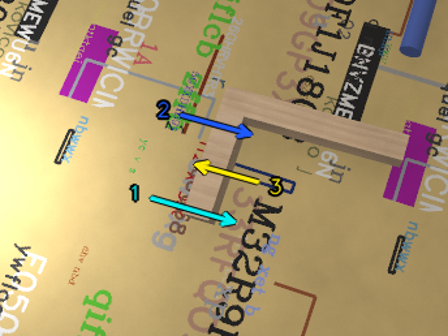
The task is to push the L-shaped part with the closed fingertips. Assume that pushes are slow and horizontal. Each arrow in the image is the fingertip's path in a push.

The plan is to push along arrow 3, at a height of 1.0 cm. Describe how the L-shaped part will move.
It slides, and turns clockwise by about 15° (seen from above).
